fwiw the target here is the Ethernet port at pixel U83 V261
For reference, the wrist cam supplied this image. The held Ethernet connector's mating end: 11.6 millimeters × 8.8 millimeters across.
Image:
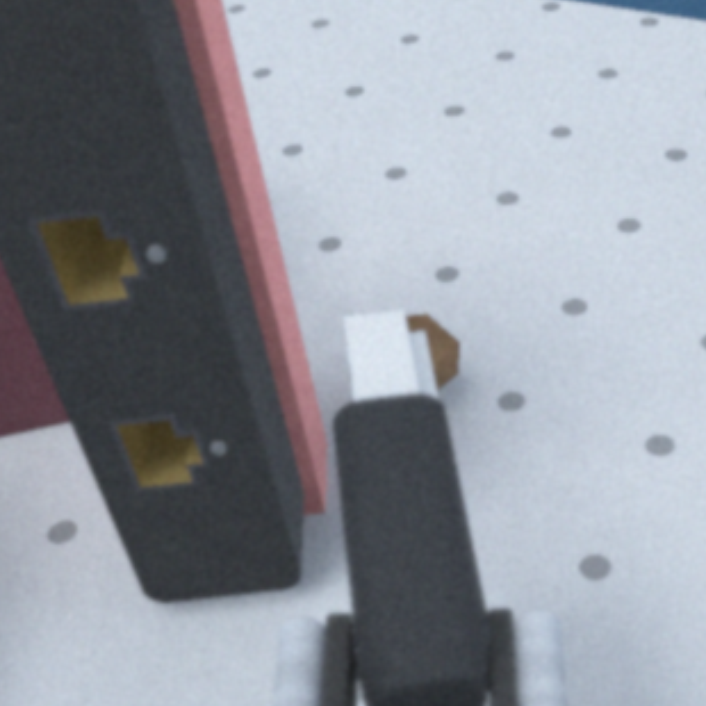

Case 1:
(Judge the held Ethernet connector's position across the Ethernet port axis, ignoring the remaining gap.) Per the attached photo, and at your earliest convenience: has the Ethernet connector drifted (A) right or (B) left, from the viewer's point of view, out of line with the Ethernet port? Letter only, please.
A

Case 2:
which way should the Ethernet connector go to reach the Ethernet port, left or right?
left

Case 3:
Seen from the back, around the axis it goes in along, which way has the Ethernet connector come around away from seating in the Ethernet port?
Clockwise

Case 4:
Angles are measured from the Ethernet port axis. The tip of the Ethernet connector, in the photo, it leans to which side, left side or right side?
left

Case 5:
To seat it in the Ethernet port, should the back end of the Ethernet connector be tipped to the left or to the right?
left

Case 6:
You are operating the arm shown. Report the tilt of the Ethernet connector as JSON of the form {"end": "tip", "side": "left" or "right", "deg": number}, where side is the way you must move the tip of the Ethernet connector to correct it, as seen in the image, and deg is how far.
{"end": "tip", "side": "right", "deg": 4.9}
